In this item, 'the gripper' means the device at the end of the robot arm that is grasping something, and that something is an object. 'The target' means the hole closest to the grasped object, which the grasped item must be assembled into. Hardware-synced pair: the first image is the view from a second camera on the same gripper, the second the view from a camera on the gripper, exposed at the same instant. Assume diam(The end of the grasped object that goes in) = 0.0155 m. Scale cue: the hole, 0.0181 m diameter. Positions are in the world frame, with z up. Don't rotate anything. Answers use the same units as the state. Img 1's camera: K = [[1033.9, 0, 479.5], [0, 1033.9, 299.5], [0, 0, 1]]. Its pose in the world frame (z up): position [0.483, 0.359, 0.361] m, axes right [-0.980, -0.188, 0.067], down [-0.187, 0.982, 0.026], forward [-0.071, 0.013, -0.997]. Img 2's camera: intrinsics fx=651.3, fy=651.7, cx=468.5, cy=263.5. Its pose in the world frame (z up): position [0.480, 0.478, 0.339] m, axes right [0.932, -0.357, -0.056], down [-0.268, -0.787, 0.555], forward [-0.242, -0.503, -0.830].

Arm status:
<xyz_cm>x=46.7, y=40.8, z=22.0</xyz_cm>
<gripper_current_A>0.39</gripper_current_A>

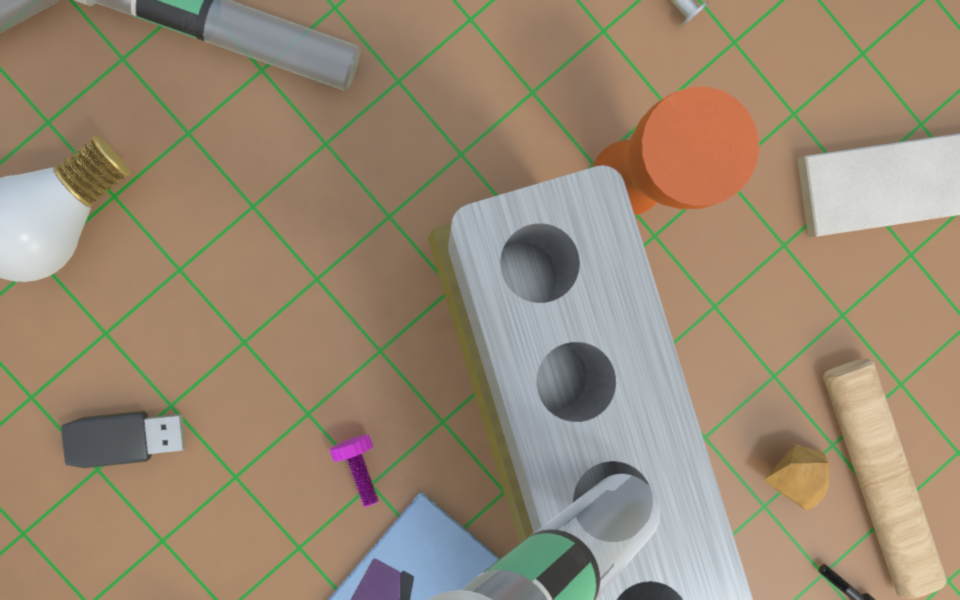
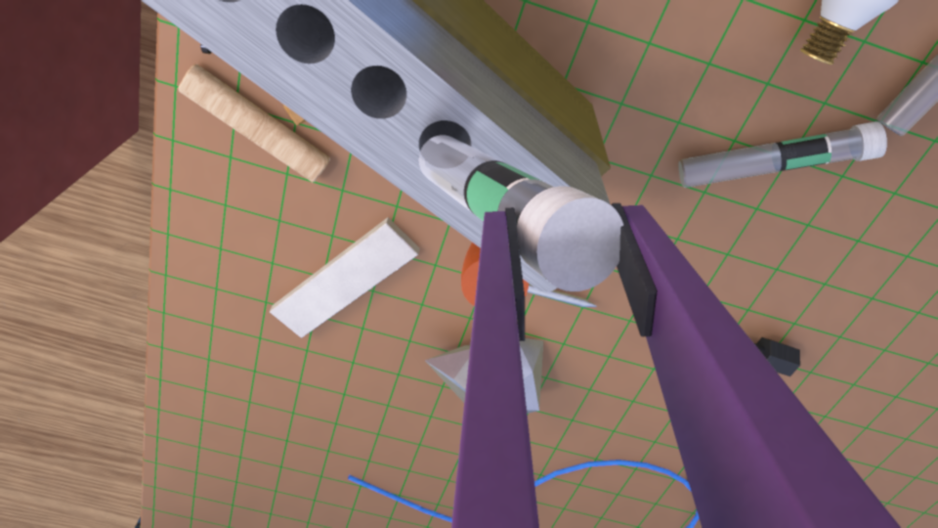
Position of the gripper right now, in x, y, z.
x=46.7, y=40.8, z=22.0
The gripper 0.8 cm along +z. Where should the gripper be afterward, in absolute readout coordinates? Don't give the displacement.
x=46.7, y=40.8, z=22.8
